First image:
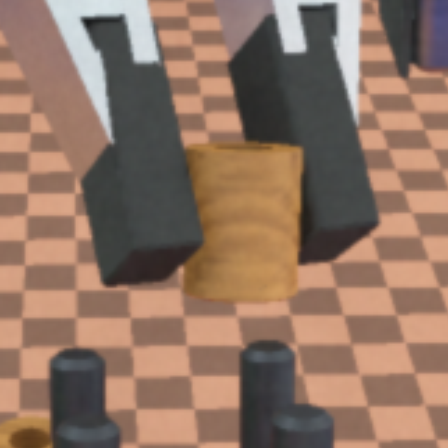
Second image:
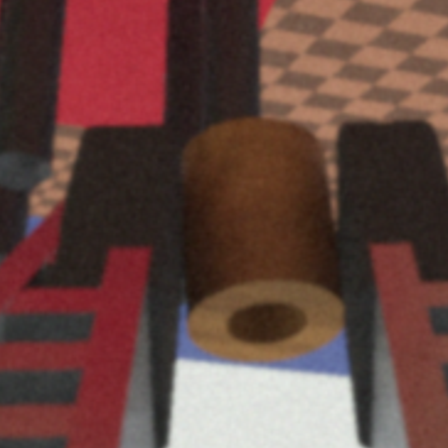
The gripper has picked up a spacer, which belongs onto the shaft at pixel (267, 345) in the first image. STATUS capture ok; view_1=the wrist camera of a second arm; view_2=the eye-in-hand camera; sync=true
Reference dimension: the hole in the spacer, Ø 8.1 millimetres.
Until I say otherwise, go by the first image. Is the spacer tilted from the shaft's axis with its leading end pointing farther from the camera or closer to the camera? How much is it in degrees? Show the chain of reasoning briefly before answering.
If it were straight, the spacer would be seen about 74° from end-on
It's seen about 80° from end-on
Its rear end leans 80 - 74 = 6° farther from the camera, so its leading end points closer to the camera
=> 6 degrees closer
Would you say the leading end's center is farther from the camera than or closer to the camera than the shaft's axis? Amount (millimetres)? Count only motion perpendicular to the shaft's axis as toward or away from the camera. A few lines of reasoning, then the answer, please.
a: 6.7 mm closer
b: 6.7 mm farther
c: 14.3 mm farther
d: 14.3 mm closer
The first image: leading end at [239, 293], shaft at [267, 345]
The second image: leading end at [252, 160], shaft at [231, 204]
Let g be the gap along the axis, d the offset away from the first image's camera, and s the offset to the right in the first image
s ≈ -3.8 mm
In the first image it looks 7.3 mm out along the axis: 0.95 g + 0.31 d = 7.3
In the second image it looks -4.7 mm out along the axis: 0.87 g - 0.46 d + 0.2 s = -4.7
Solving: g = 3.0 mm, d = 14.3 mm
=> c
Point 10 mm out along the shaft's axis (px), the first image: [268, 272]
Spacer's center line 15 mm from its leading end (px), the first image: [242, 185]
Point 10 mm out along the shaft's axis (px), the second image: [231, 280]
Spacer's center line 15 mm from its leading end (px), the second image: [263, 279]
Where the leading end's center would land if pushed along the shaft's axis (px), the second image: [252, 137]
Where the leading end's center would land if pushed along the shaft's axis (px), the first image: [239, 313]
